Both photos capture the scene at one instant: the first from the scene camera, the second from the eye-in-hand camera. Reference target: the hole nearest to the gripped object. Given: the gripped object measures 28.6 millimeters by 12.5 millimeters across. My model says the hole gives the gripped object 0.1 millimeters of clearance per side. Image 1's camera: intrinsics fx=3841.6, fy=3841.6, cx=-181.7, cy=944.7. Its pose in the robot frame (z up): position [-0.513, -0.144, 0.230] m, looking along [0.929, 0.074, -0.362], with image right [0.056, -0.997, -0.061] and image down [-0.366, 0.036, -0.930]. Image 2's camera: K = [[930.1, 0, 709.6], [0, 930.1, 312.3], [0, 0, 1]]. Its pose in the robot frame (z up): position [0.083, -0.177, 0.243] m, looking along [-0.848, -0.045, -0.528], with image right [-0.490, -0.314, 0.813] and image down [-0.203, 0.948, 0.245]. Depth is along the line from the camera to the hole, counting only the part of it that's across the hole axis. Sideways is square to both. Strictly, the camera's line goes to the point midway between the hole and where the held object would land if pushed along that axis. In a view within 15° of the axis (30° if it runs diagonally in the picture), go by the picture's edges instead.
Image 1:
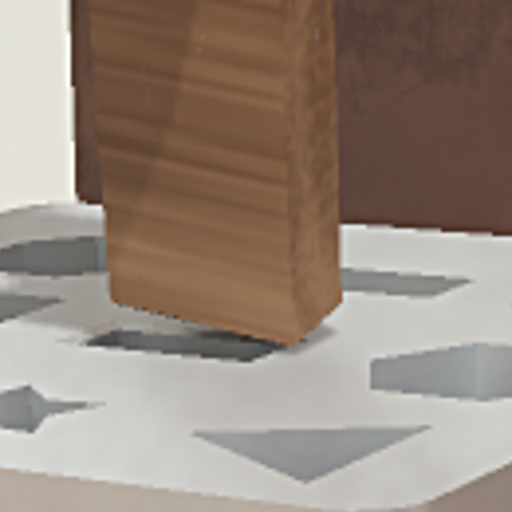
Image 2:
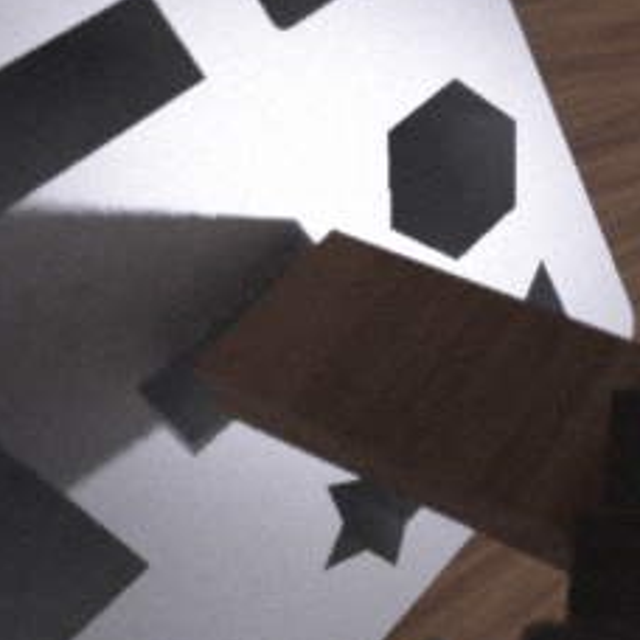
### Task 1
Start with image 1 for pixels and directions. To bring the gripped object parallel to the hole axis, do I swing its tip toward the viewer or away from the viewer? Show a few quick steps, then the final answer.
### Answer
If it were straight, the gripped object would be seen about 78° from end-on
It's seen about 61° from end-on
Its tail end leans 78 - 61 = 17° toward the viewer, so its tip points away from the viewer
Answer: Toward
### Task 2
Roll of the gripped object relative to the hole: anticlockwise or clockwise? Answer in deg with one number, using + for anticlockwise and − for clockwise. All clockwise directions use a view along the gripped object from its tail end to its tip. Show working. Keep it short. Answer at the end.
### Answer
Across its tip, its midline runs from [139, 285] to [314, 327]
Matched to the hole, that would run from [139, 285] to [314, 327]
So it's rolled about 0°
Answer: 0
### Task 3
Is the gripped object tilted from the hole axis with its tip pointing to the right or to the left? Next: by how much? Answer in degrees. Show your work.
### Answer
Tip at [225, 306]
30 mm back along its center line: [214, 100]
If it were straight, that would be at [220, 79]
The difference has a component of 6.2 px to the left
At about 7.75 px/mm, that's 6.2 / 7.75 = 0.8 mm
Its tail end leans asin(0.8 / 30) = 2° that way, so its tip points to the right
Answer: 2° right
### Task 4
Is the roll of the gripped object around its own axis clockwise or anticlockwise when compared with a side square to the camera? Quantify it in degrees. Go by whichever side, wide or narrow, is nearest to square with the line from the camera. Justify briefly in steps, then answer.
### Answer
Across its tip, its midline runs from [139, 285] to [314, 327]
Square to the camera, that would run from [122, 313] to [328, 299]
So it's rolled about 33° clockwise
Answer: 33° clockwise
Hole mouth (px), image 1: [180, 340]
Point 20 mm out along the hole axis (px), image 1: [176, 191]
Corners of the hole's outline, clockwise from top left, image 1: [64, 341], [116, 322], [297, 340], [246, 360]
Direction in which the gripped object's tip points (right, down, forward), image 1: [0.11, 0.78, 0.61]
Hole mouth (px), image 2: [249, 350]
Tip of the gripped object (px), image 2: [279, 318]
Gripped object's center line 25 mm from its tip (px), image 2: [419, 377]
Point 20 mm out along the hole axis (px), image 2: [329, 389]
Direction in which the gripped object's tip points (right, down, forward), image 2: [-0.91, -0.33, 0.26]
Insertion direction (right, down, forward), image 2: [-0.81, -0.24, 0.53]
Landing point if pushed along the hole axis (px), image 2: [262, 311]
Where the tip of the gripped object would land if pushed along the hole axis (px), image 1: [226, 338]
